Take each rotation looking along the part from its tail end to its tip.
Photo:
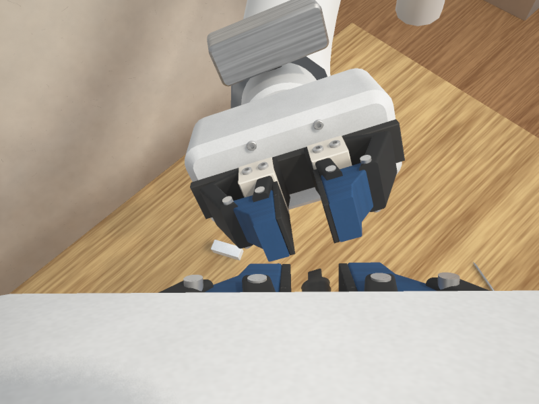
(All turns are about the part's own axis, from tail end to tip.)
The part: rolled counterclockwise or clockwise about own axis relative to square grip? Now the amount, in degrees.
17° counterclockwise

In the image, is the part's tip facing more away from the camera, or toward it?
away

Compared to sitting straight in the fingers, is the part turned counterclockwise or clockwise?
counterclockwise
